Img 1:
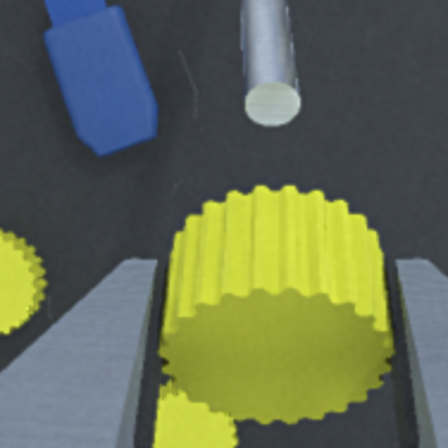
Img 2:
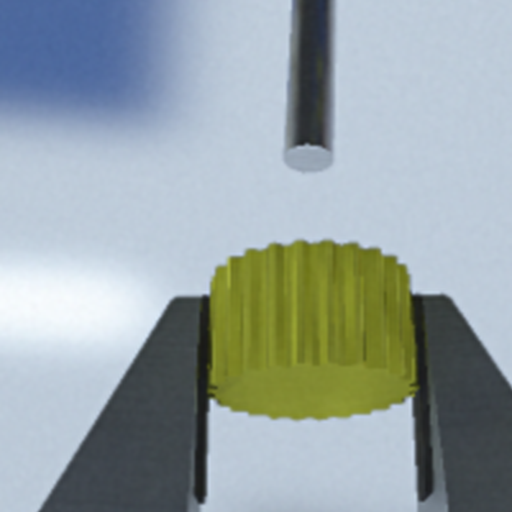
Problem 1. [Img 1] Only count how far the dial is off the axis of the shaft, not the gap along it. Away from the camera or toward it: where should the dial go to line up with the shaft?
Toward it
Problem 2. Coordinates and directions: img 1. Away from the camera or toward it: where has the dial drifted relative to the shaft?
Away from it
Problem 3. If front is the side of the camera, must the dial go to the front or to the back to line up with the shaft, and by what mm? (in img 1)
To the front, 6.3 mm.
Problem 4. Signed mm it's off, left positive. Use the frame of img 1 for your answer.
1.2 mm
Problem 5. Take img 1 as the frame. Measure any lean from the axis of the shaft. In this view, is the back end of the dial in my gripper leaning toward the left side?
Yes
